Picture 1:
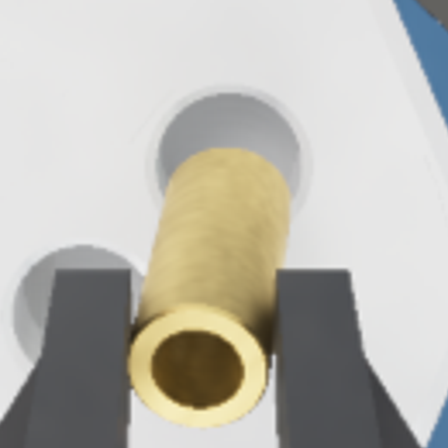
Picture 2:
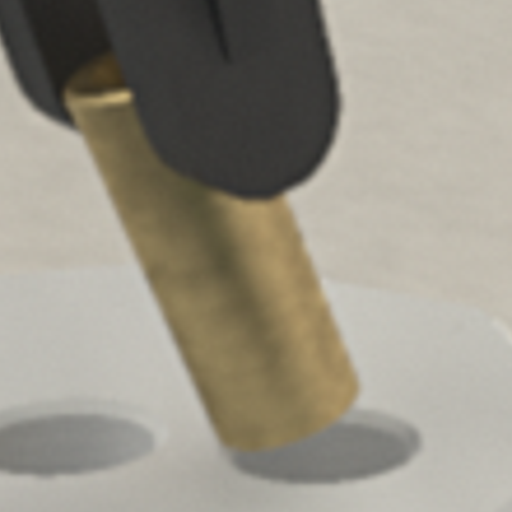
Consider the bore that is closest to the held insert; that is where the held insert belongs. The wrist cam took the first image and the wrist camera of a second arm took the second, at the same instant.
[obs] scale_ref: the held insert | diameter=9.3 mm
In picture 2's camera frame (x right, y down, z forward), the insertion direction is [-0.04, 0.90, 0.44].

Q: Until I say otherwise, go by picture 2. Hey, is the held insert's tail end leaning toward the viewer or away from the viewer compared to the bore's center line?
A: toward

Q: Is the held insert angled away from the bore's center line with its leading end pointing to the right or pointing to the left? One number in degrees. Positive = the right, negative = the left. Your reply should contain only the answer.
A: 18

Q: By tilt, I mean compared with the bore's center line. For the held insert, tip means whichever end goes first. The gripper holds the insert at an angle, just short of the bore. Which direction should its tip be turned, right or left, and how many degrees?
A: Left, 18 degrees

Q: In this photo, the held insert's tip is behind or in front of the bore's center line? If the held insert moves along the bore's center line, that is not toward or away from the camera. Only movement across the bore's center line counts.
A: in front
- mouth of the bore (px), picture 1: (229, 167)
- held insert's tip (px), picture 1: (228, 204)
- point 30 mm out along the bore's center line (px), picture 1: (230, 248)
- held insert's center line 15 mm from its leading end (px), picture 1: (208, 309)
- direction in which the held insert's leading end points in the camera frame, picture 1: [0.10, -0.47, 0.88]
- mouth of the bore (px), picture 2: (320, 443)
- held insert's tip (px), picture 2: (287, 408)
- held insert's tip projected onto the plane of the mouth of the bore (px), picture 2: (290, 452)
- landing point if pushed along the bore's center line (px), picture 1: (228, 197)
